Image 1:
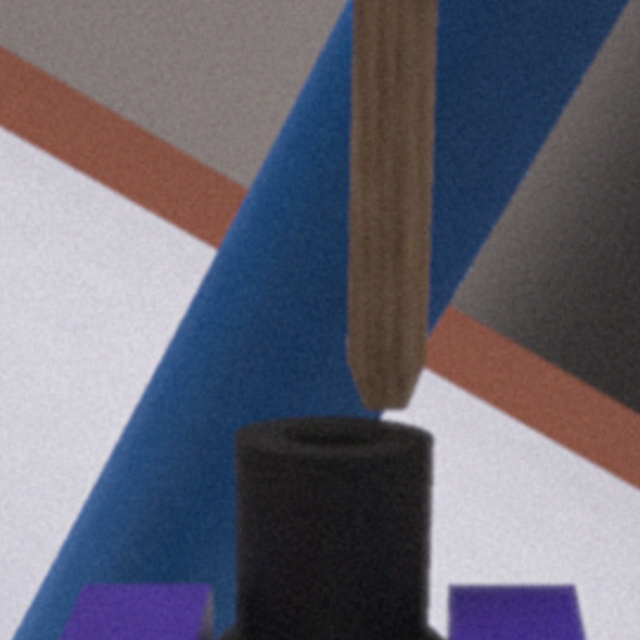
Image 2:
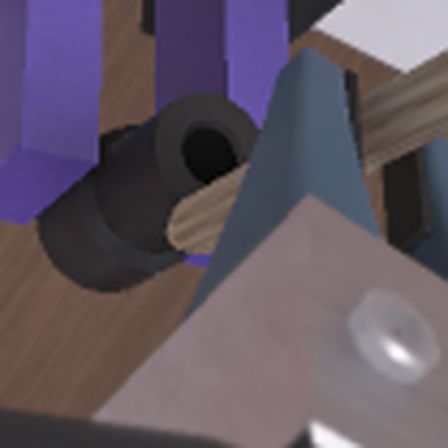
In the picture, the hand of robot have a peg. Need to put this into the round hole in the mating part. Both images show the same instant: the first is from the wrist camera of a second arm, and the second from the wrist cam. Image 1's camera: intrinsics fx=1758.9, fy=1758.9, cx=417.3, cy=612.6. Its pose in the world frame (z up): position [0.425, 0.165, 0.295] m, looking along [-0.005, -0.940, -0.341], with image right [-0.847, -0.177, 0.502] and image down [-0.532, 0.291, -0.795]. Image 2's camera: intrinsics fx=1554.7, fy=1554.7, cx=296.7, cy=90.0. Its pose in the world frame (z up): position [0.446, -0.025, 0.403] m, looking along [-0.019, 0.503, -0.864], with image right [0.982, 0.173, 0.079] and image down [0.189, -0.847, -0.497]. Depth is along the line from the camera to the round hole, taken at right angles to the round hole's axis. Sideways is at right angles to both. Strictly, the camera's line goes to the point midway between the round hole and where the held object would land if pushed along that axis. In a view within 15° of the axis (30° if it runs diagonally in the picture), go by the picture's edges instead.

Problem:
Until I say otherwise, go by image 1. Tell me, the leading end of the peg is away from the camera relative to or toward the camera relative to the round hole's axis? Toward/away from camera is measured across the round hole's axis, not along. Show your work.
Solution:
Image 1: tip at (385, 407), round hole at (335, 435)
Image 2: tip at (180, 234), round hole at (213, 154)
Let g be the gap along the axis, d the offset away from image 1's camera, and s the offset to the right in image 1
s ≈ 3.6 mm
In image 1 it looks 2.1 mm out along the axis: 0.98 g + 0.2 d = 2.1
In image 2 it looks 5.1 mm across the axis (down is positive): 0.78 d - 0.63 s = 5.1
Solving: g = 0.2 mm, d = 9.4 mm
Final answer: away

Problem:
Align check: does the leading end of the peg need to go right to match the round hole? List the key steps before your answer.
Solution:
Tip at (385, 407), round hole at (335, 435)
Gap along the axis ≈ 0.2 mm
Pushed straight in, it lands at (385, 410)
Its miss has a component of 50.3 px right
Scale that way ≈ 14.06 px/mm
Offset = 50.3 / 14.06 = 3.6 mm
Final answer: no

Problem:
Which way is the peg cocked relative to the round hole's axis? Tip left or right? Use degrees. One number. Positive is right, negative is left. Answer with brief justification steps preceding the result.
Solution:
Tip at (385, 407)
20 mm back along its center line: (392, 126)
If it were straight, that would be at (391, 126)
The difference has a component of 1.0 px right
At about 14.21 px/mm, that's 1.0 / 14.21 = 0.1 mm
Its rear end leans asin(0.1 / 20) = 0° that way
Final answer: 0
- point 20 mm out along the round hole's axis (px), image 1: (338, 133)
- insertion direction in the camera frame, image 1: [-0.03, 0.95, 0.30]
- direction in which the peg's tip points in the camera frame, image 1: [-0.03, 0.96, 0.29]
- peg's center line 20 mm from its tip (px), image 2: (290, 175)
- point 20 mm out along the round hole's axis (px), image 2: (322, 87)
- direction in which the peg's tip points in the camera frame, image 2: [-0.54, 0.33, 0.77]
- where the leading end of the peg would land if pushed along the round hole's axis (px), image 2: (180, 234)

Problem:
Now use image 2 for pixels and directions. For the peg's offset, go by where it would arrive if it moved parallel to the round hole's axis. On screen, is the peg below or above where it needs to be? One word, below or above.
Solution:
below
